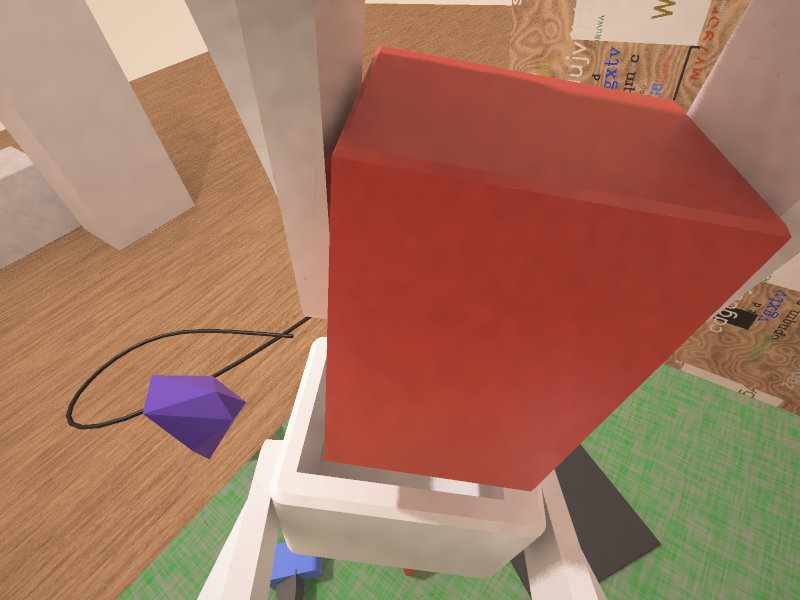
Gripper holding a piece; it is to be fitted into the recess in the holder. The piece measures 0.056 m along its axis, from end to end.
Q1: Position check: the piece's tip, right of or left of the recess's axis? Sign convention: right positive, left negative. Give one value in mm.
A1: +4.4

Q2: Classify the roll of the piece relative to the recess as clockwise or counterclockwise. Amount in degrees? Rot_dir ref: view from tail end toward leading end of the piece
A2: 0 degrees

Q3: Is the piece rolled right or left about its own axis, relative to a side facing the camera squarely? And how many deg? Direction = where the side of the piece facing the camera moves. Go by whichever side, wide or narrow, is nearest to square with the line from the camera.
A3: 16 degrees right

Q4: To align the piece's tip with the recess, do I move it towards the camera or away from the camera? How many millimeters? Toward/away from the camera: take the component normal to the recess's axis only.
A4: 4.4 mm away

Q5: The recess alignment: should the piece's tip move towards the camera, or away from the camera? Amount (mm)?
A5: 4.4 mm away

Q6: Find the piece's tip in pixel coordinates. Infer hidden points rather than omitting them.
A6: (431, 410)

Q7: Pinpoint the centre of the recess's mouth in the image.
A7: (407, 414)

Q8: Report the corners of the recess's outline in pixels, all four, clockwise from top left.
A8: (329, 346), (494, 369), (504, 500), (296, 472)

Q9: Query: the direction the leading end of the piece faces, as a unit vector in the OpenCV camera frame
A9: [-0.14, 0.68, 0.72]

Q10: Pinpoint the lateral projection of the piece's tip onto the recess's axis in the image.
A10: (414, 384)

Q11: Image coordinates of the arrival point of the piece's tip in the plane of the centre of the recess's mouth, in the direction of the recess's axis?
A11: (422, 438)
